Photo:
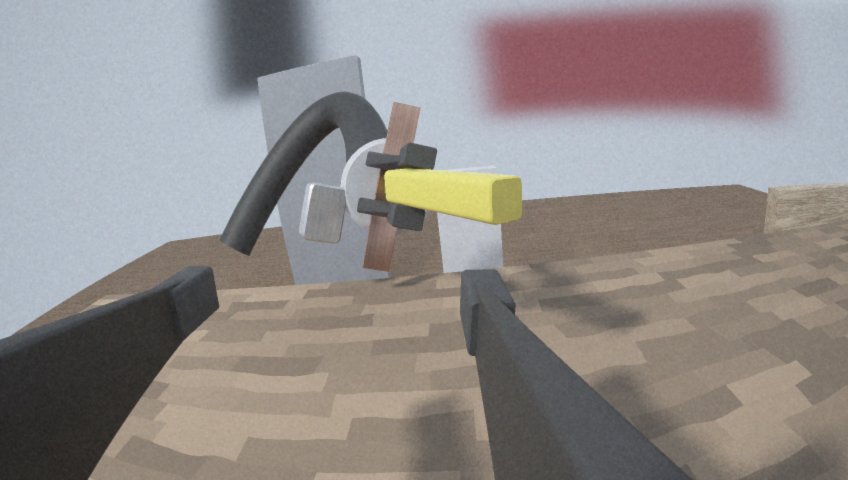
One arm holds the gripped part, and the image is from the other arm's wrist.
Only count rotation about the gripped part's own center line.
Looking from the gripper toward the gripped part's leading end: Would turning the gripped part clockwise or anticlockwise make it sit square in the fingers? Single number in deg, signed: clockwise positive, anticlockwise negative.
-17

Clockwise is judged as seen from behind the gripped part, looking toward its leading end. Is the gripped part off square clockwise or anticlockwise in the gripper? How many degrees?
17° clockwise

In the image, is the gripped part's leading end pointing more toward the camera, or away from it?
Toward

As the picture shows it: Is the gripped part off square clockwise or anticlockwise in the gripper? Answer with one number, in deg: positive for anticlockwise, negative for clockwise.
+17

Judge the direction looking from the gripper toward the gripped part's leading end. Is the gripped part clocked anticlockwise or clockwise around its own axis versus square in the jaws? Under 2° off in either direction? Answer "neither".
Clockwise
